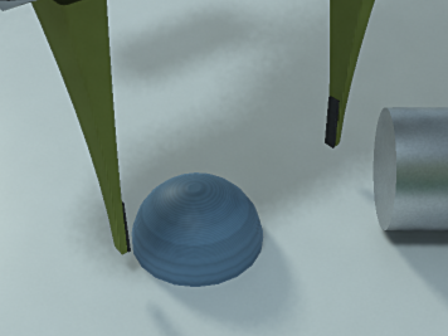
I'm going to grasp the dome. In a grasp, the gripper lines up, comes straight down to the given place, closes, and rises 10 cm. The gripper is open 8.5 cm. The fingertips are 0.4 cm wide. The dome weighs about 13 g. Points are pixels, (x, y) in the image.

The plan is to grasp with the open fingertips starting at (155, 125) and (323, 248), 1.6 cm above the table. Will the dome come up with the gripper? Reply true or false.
false
